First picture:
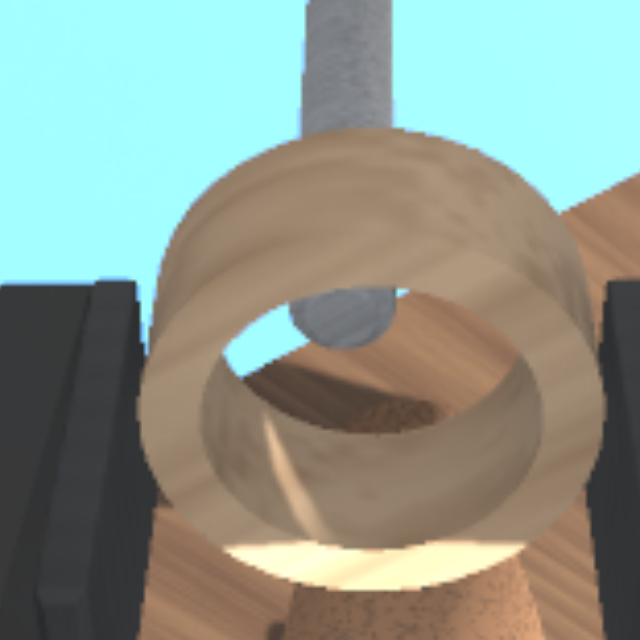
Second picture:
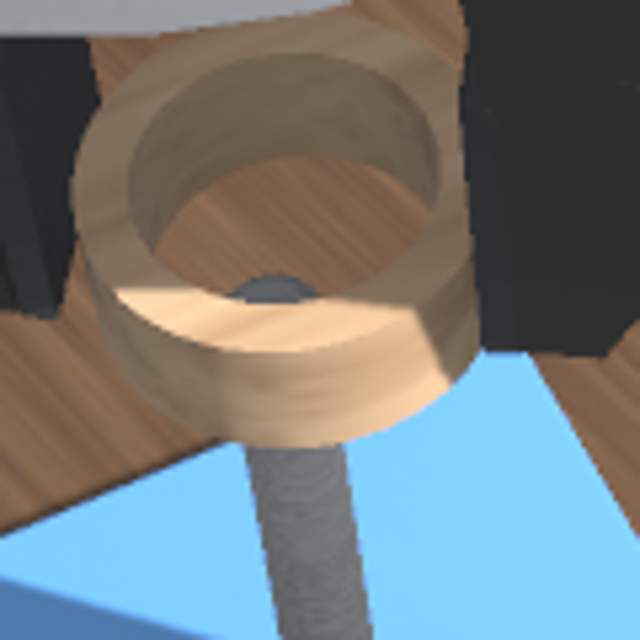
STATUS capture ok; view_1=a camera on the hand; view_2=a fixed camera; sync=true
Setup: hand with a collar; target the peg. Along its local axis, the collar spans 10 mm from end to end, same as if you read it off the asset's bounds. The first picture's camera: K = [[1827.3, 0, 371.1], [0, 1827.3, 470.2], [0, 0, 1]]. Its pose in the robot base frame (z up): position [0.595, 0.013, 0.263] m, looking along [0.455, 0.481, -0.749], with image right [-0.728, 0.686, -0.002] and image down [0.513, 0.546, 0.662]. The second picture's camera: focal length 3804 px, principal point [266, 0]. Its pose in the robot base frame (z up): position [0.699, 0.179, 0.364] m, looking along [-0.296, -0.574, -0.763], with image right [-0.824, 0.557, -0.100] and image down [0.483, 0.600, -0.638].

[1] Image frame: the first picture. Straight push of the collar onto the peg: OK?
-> Yes. It's lined up and straight, so guide it straight on.
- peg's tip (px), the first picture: [341, 319]
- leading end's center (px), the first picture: [371, 313]
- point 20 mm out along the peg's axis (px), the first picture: [336, 557]
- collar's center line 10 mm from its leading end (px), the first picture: [371, 424]
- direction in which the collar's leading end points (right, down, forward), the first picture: [0.00, -0.66, 0.75]
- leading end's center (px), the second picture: [299, 277]
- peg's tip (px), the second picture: [269, 305]
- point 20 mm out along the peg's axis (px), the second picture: [234, 100]
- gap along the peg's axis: 1.2 mm
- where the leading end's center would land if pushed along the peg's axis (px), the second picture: [301, 289]
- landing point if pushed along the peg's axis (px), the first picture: [371, 300]
